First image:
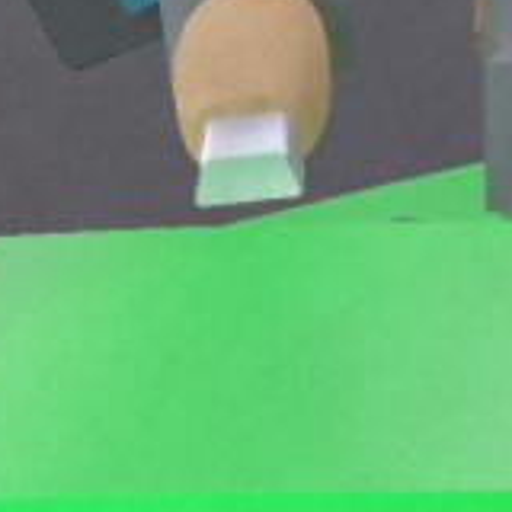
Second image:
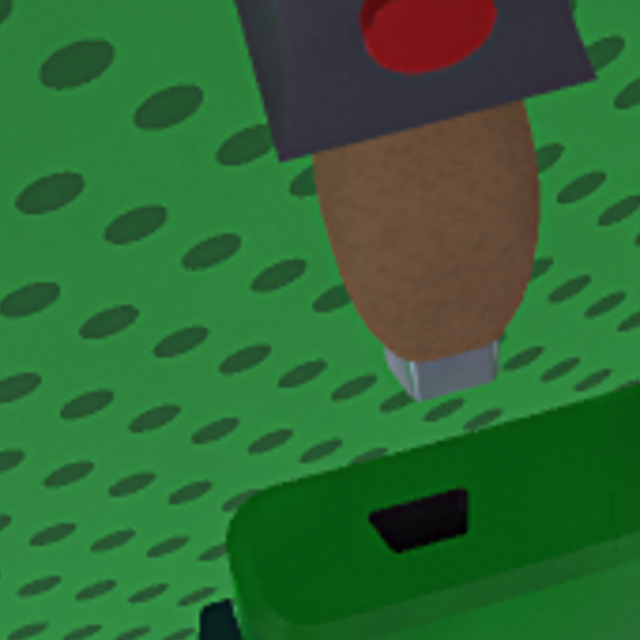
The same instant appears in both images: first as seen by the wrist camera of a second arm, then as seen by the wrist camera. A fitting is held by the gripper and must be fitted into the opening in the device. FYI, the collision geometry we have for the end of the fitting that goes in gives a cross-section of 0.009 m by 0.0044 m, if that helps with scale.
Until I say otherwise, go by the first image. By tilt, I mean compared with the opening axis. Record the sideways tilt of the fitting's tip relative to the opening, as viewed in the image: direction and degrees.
Right, 5°
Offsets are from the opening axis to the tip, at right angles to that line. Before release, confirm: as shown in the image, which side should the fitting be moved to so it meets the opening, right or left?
Left
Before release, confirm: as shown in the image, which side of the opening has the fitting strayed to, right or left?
Right
